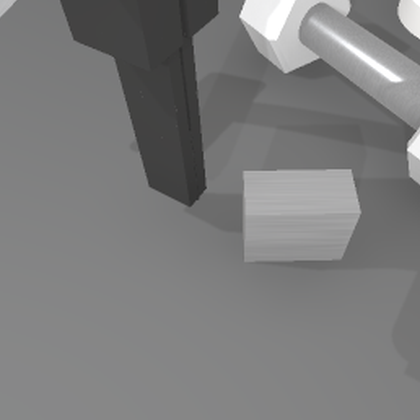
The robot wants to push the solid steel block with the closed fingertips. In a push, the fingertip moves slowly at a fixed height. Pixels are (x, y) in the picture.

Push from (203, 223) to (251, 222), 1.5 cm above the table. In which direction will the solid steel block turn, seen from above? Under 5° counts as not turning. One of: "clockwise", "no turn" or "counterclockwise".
no turn
